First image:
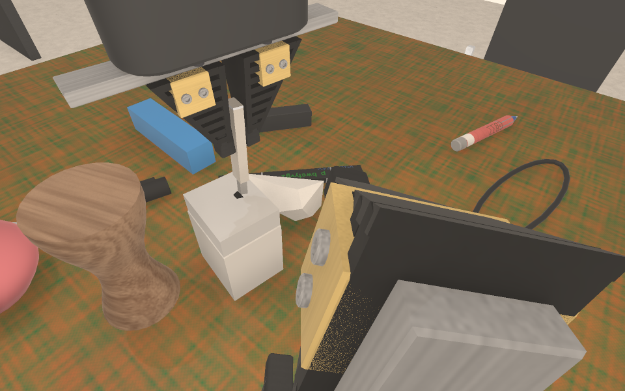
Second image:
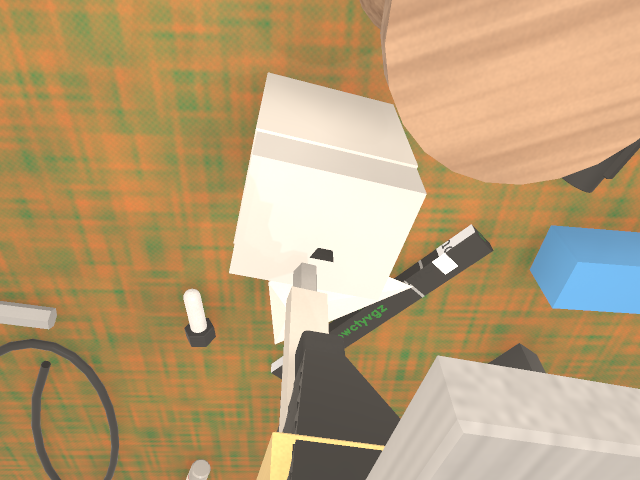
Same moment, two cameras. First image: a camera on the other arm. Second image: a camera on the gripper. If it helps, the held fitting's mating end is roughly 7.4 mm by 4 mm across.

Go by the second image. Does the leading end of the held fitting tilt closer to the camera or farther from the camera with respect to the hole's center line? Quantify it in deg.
closer, 3°

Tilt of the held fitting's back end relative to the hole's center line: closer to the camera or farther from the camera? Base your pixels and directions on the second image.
farther

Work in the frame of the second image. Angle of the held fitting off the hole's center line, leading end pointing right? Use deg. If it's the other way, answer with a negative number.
1
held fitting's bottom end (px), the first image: [242, 191]
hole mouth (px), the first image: [237, 195]
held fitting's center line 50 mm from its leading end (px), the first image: [235, 124]
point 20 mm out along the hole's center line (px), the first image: [233, 172]
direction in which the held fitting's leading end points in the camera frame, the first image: [-0.07, 0.73, 0.68]
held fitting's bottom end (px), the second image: [307, 268]
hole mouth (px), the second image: [323, 254]
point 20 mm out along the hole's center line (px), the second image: [325, 299]
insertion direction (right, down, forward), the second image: [-0.02, -0.59, 0.81]
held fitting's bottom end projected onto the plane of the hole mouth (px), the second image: [307, 254]
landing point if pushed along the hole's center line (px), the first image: [243, 198]
